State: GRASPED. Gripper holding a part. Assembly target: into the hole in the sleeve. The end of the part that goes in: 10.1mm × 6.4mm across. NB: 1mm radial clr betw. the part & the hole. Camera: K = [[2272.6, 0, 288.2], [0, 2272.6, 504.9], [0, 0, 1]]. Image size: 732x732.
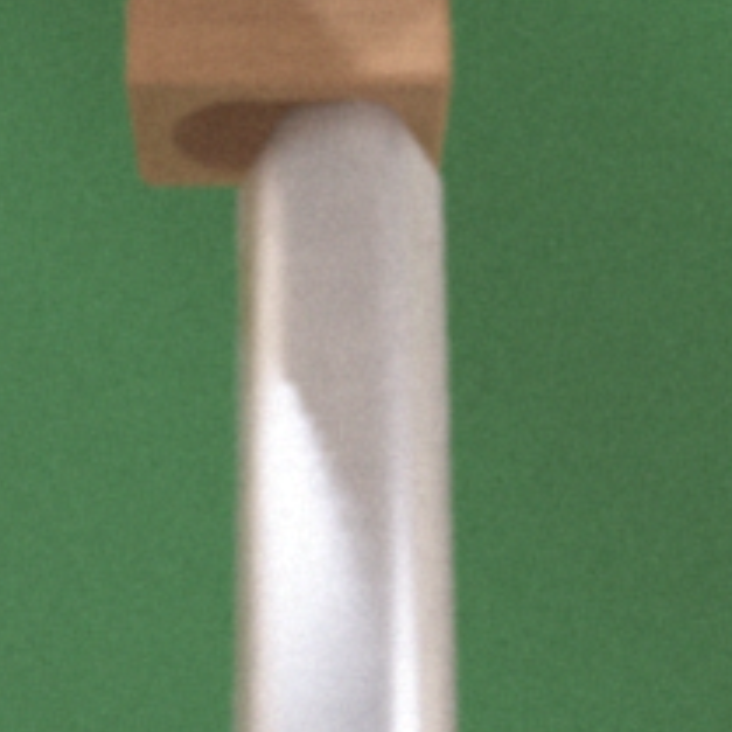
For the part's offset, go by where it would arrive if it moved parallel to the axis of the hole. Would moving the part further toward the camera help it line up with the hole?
No

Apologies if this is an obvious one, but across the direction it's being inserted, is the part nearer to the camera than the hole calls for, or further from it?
nearer

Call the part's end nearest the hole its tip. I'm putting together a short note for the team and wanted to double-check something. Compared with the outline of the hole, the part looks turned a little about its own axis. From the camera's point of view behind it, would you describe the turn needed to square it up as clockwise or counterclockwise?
Clockwise

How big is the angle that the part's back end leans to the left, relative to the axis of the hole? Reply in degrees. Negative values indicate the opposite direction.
0

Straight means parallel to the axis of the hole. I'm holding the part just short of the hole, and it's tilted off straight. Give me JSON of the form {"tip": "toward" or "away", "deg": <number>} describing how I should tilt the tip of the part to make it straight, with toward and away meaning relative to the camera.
{"tip": "toward", "deg": 5}

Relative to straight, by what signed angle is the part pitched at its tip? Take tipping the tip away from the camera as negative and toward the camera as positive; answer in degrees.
-5°

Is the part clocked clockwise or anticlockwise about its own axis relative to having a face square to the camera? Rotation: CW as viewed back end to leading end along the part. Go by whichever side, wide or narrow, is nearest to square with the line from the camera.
Anticlockwise

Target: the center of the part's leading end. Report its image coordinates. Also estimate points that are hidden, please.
(338, 123)

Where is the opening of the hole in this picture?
(288, 137)

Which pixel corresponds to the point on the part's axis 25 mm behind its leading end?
(343, 590)

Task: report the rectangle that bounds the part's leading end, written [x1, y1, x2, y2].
[279, 100, 398, 145]

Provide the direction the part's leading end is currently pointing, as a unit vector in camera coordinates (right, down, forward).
[0.00, -0.92, 0.38]

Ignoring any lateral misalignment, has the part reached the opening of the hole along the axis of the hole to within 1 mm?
Yes

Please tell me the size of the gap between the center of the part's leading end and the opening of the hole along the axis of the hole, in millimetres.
0 mm

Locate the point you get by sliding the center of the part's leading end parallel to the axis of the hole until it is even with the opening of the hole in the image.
(338, 117)

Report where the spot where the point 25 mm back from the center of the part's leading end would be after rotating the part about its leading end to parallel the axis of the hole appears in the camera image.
(342, 604)
